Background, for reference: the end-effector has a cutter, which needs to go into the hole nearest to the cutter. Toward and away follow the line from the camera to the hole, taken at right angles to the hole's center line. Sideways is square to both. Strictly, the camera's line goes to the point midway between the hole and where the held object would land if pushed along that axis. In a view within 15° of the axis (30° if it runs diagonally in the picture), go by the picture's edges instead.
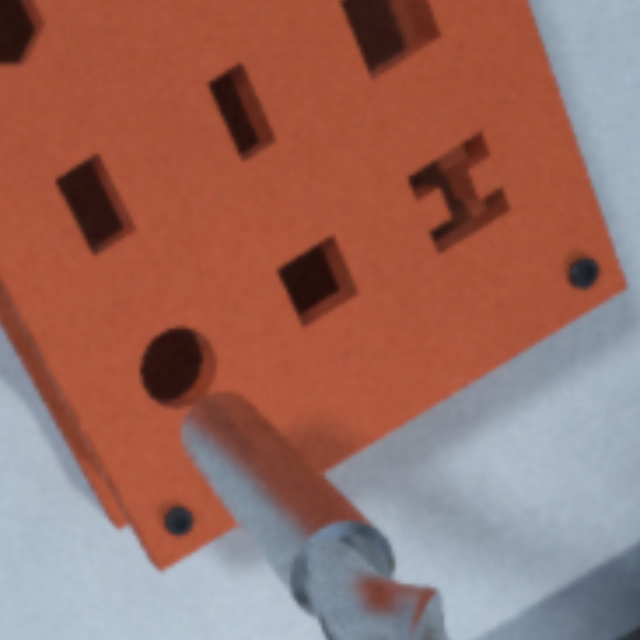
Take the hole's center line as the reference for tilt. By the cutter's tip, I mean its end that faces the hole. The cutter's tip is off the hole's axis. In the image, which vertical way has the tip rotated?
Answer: Up
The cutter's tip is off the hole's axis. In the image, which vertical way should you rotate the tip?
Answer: Down
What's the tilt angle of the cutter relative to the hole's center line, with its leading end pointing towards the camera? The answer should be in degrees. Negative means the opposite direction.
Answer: -1
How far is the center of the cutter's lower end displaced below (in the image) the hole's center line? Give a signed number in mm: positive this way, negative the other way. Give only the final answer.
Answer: +4.3
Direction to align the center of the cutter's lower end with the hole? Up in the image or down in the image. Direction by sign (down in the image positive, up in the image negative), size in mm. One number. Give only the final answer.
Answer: -4.3
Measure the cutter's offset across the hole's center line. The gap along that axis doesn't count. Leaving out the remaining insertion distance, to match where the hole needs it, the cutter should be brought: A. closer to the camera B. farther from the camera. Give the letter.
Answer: B
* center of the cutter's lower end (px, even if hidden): [218, 429]
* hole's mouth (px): [178, 368]
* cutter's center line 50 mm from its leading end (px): [355, 587]
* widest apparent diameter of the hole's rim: 82 px
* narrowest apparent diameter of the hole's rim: 75 px
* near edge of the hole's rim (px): [144, 351]
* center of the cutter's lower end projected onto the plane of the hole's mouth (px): [155, 394]
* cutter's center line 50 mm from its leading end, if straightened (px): [396, 528]
